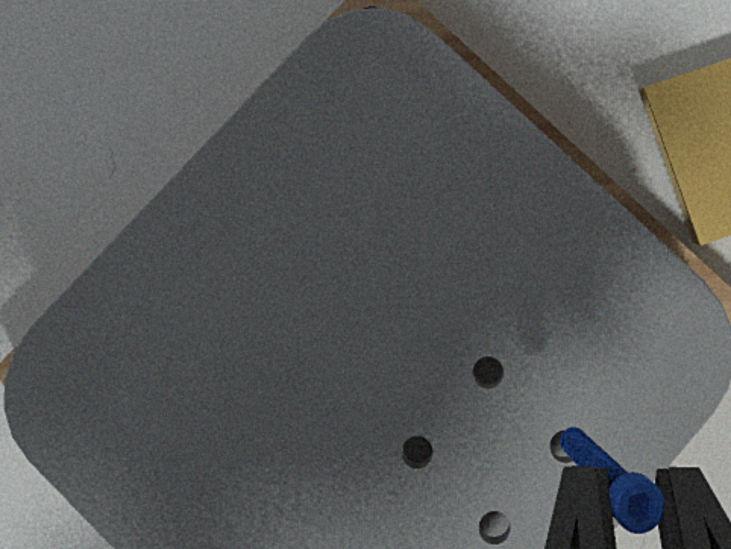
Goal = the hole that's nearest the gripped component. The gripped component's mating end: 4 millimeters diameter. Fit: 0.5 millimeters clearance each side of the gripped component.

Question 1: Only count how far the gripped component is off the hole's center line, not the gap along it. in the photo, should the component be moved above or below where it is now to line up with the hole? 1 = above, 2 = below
2
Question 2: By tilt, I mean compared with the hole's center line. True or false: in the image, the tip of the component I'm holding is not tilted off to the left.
False
